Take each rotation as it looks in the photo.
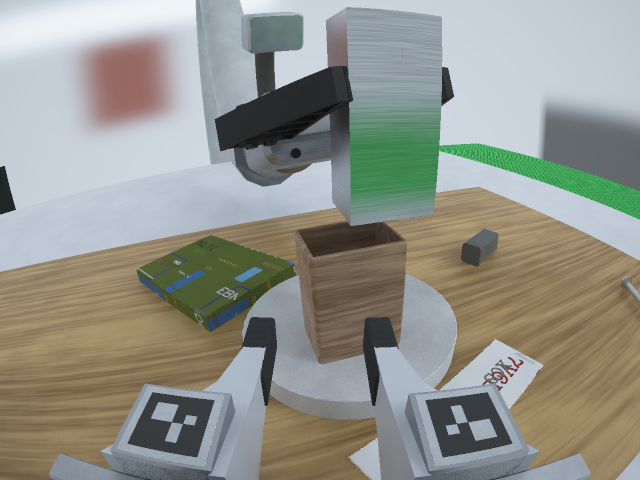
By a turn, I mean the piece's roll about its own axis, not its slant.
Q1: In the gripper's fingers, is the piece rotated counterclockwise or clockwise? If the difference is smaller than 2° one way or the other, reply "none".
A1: Clockwise
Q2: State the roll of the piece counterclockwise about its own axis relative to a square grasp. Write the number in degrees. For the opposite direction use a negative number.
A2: -9
